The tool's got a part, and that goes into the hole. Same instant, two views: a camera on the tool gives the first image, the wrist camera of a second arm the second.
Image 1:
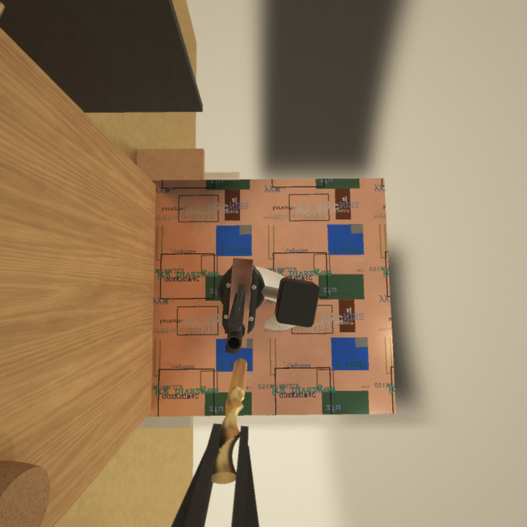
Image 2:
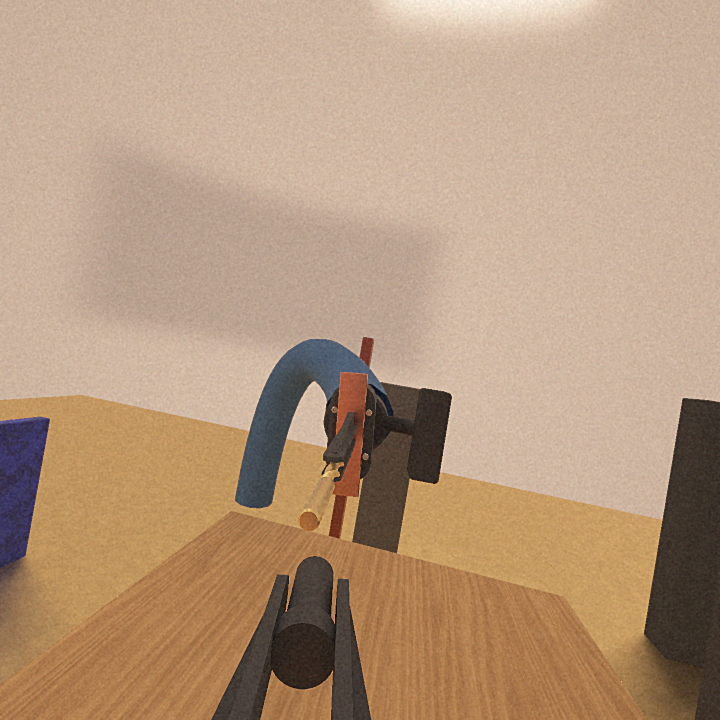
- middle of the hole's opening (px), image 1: x=233, y=343
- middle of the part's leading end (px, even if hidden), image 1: x=240, y=364
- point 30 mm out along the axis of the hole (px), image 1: x=230, y=364
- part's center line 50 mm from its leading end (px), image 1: x=233, y=409
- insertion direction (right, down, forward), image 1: [-0.02, -0.10, 0.99]
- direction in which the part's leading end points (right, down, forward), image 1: [0.00, 0.00, 1.00]
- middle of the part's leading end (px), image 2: x=308, y=520
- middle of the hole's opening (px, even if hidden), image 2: x=314, y=574
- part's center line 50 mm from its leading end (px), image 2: x=330, y=477
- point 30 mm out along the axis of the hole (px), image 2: x=322, y=525
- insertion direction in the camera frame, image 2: [0.01, 0.01, -1.00]
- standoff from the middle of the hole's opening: 0.0204 m
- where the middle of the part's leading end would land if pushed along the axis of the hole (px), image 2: x=300, y=552
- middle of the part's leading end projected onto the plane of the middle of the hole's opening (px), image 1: x=242, y=350
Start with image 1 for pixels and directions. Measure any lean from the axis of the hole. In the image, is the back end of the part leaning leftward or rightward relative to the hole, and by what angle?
Leftward, 2°
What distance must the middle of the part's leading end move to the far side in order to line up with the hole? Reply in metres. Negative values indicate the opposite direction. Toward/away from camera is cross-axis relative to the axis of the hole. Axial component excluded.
-0.0040
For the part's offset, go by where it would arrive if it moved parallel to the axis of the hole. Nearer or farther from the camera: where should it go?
nearer
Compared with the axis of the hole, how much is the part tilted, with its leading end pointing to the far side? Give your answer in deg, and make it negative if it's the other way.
+6
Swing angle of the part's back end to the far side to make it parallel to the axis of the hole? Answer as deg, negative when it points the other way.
+6
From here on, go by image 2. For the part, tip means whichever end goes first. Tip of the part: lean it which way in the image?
Right
